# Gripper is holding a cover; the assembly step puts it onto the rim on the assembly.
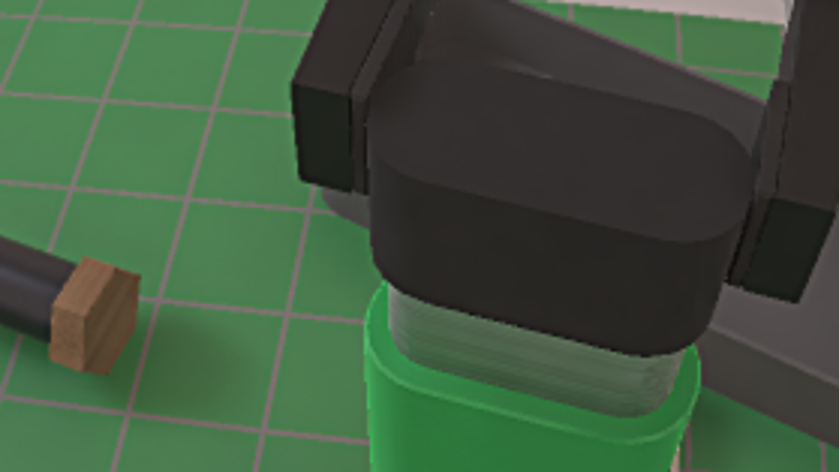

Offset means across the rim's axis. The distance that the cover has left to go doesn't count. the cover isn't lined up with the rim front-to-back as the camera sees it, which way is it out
forward, toward the camera
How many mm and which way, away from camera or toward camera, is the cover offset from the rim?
0.8 mm toward the camera.
